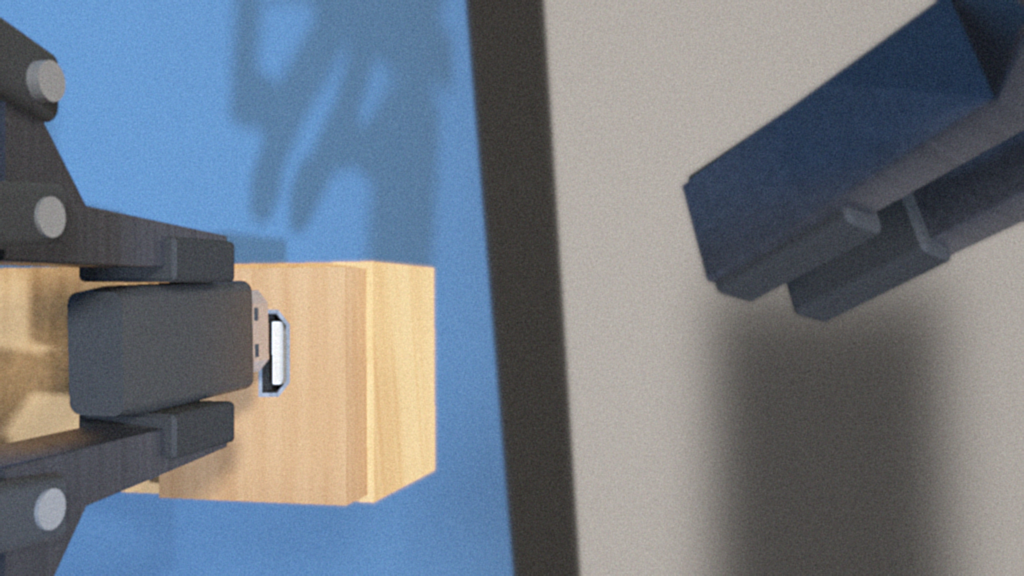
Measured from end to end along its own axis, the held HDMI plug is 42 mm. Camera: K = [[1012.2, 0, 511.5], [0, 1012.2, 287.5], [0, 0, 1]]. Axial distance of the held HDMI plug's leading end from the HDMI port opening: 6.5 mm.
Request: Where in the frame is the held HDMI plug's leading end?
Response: (257, 330)
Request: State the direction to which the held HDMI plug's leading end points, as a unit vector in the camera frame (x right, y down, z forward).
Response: [0.27, -0.03, 0.96]
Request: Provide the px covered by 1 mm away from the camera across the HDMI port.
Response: 5.1
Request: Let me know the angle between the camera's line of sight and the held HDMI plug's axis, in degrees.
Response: 29.9°
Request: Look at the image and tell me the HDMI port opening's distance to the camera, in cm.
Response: 18.7 cm
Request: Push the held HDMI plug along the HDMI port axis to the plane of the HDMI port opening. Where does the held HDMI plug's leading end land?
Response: (274, 329)
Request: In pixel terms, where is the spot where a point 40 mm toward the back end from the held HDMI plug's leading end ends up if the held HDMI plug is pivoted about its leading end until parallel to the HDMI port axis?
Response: (115, 338)
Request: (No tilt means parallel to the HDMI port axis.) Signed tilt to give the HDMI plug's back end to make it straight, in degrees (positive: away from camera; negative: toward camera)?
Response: -2.2°
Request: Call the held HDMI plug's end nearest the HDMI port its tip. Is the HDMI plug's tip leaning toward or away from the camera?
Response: It's leaning toward the camera.
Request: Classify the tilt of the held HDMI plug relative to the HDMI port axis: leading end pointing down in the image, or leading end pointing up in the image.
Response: Up
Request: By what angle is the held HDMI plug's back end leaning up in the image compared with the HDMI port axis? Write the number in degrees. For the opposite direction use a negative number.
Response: -2.5
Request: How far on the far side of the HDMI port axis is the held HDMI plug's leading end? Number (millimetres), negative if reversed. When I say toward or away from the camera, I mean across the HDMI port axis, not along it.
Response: -0.5
